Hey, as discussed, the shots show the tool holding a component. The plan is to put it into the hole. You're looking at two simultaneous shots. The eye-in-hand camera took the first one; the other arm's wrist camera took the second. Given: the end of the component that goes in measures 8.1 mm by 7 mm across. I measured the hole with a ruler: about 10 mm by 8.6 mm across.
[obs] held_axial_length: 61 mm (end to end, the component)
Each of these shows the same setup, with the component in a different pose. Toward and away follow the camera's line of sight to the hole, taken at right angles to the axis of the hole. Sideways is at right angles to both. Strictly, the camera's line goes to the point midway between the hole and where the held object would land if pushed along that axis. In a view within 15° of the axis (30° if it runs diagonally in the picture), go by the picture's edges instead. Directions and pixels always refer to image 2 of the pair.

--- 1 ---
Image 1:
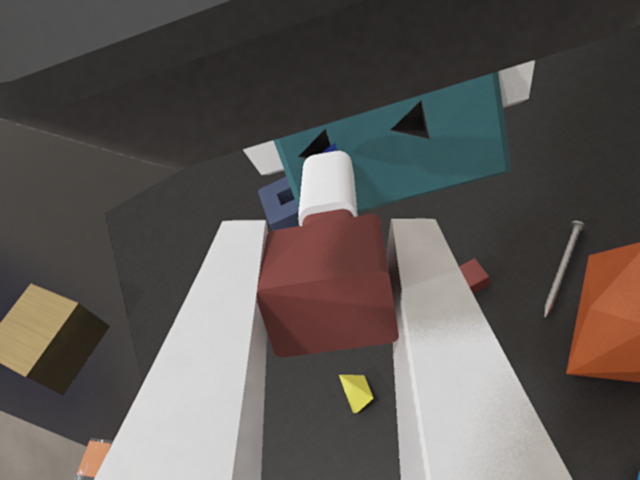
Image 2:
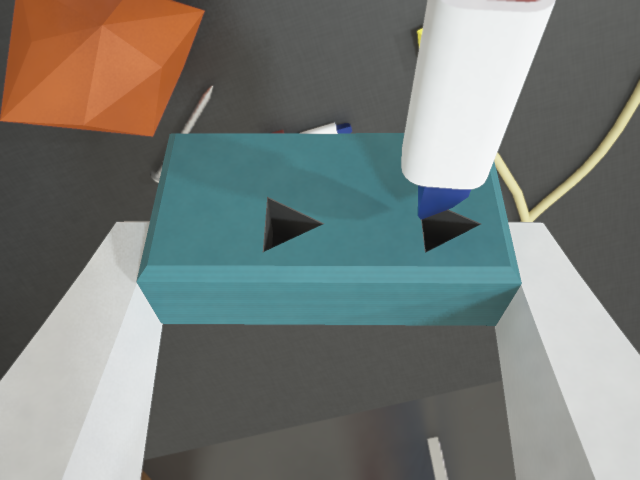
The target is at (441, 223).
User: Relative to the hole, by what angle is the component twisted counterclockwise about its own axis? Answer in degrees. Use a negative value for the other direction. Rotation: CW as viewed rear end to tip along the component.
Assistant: -6

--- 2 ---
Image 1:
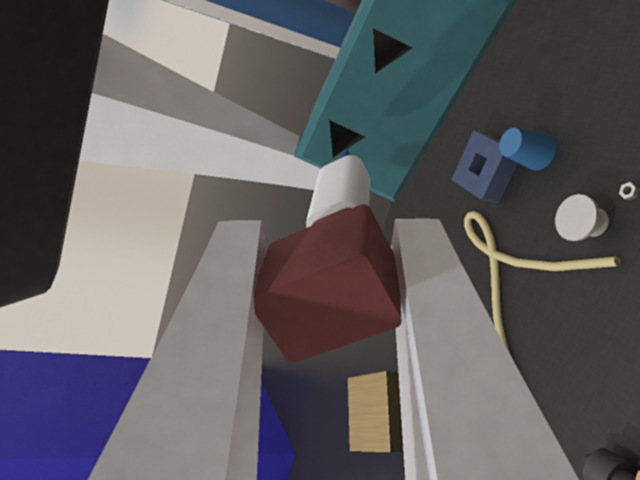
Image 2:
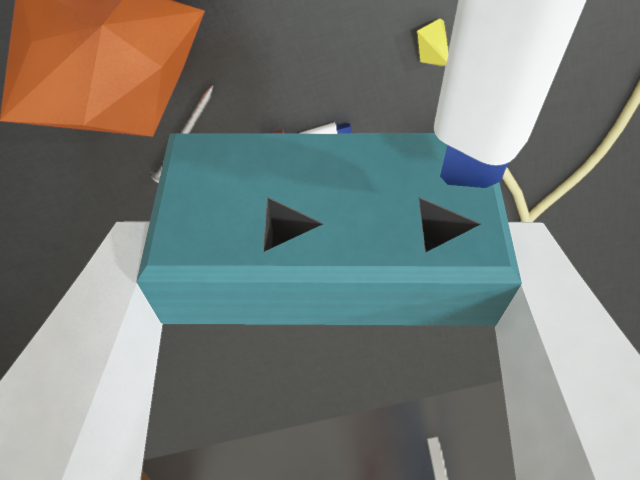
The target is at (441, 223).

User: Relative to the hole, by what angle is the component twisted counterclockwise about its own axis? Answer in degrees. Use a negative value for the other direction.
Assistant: -38

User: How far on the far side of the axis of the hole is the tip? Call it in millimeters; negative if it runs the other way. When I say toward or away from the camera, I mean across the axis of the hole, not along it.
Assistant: 3.2

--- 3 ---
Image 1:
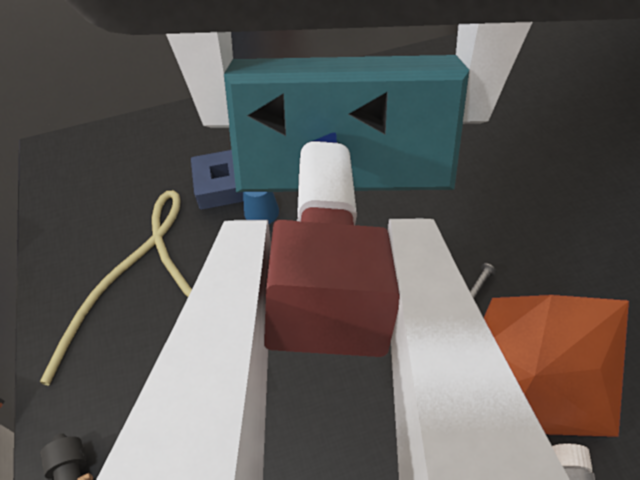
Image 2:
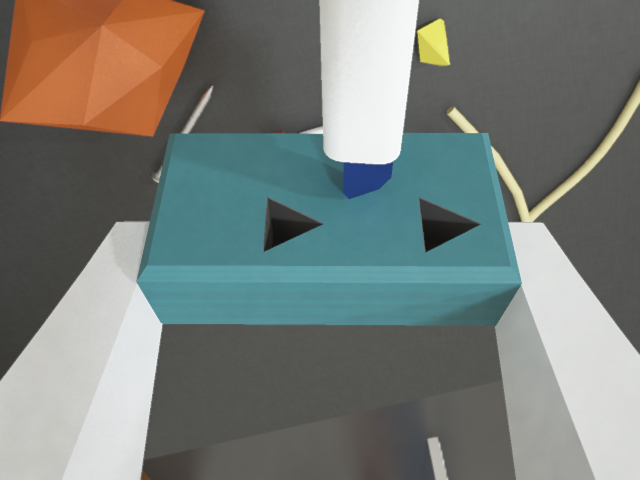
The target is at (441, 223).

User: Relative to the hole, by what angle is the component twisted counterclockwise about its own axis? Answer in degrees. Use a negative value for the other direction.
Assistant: -6

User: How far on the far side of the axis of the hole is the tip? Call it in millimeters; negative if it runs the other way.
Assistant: 3.9

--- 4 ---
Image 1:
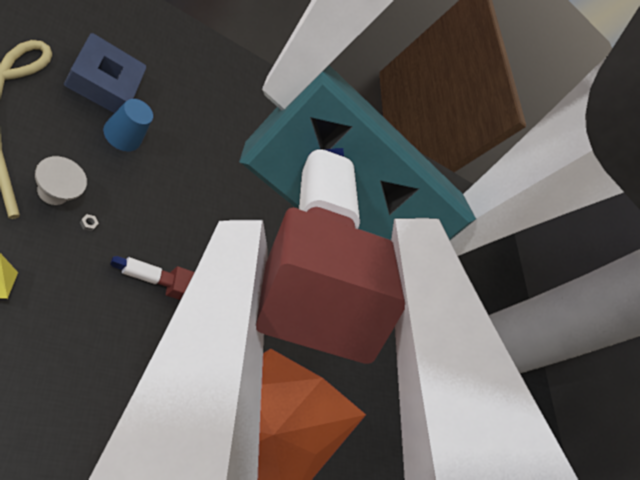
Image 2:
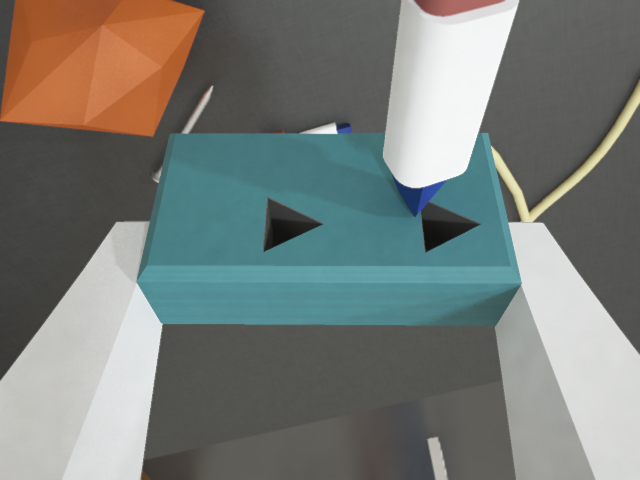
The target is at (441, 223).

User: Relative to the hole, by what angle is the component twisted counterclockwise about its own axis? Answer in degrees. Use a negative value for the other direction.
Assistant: 22

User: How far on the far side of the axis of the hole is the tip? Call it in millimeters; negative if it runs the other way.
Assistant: 2.7
